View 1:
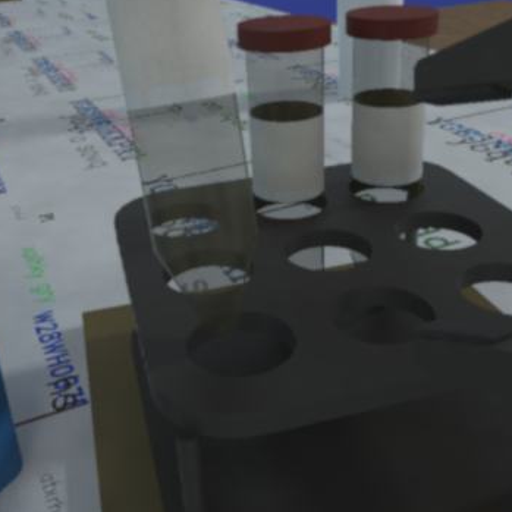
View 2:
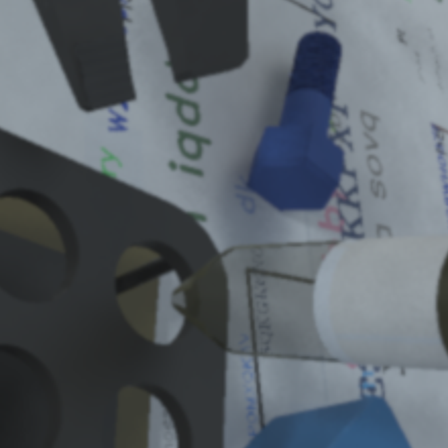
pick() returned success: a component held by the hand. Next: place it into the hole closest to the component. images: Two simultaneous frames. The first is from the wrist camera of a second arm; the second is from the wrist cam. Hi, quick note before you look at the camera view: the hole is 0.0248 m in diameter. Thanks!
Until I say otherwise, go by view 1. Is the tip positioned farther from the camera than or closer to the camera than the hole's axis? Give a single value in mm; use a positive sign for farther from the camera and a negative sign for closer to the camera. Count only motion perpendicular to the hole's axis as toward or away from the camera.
1

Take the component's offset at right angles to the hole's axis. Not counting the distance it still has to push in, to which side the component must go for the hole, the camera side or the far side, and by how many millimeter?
To the camera side, 1 mm.

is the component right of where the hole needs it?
no

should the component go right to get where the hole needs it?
yes

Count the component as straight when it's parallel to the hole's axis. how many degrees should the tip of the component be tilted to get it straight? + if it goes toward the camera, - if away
-13.4°

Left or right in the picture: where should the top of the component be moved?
Right

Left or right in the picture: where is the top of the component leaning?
Left
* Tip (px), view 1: [221, 328]
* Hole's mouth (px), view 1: [241, 341]
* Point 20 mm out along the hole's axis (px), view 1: [236, 263]
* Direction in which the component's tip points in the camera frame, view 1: [0.16, 0.97, 0.19]
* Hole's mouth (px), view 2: [159, 291]
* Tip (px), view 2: [180, 299]
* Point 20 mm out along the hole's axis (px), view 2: [216, 267]
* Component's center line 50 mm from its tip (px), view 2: [349, 301]
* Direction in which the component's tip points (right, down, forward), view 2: [-0.76, 0.00, 0.66]
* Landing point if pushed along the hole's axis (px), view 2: [171, 302]
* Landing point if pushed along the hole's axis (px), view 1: [222, 340]

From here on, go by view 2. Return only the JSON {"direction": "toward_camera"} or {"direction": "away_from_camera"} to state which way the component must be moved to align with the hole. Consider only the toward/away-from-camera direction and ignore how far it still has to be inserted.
{"direction": "toward_camera"}

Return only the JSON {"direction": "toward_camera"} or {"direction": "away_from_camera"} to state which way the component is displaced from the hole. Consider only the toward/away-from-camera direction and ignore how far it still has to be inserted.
{"direction": "away_from_camera"}
